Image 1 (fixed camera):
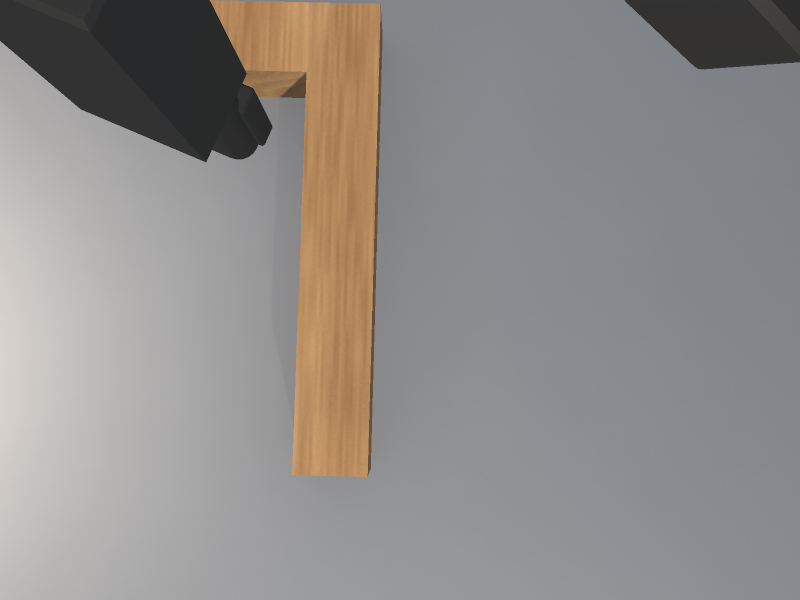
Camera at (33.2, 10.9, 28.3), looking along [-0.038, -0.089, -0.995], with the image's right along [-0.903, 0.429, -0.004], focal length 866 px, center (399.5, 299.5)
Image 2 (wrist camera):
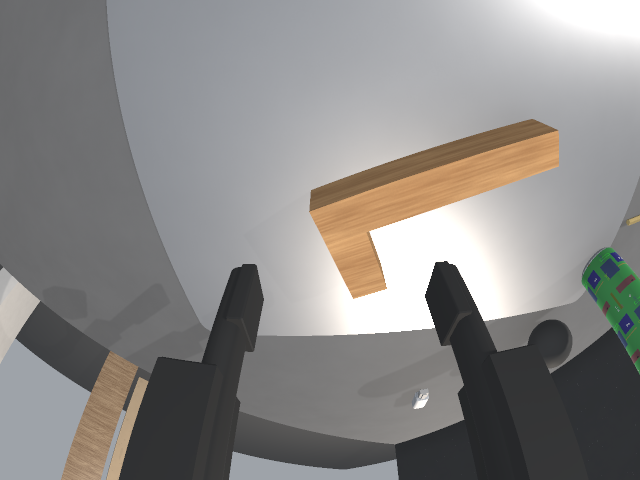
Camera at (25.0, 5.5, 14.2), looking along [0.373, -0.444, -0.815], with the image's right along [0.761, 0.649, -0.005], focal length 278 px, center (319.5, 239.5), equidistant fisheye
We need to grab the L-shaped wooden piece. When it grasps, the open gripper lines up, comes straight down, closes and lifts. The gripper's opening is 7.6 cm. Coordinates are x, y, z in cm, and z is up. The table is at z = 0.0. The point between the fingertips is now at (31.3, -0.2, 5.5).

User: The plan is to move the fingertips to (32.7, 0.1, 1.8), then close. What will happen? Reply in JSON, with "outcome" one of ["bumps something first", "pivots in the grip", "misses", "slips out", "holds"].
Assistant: {"outcome": "holds"}

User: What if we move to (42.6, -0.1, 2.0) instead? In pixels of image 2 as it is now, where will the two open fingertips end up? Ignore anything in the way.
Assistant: (403, 320) and (489, 311)

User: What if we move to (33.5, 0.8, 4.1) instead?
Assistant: (312, 273) and (456, 269)

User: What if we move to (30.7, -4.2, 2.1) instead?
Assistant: (228, 273) and (353, 273)

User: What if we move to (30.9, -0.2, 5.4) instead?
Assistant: (253, 276) and (423, 273)
